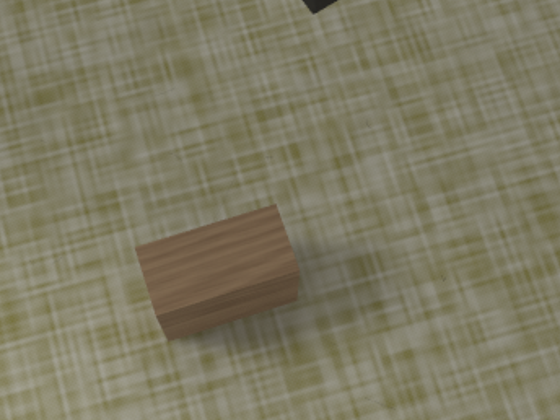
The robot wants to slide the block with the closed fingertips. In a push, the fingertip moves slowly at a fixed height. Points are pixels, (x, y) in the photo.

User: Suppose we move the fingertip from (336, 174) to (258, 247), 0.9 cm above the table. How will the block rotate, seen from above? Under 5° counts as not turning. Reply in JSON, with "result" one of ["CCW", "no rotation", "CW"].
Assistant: {"result": "no rotation"}
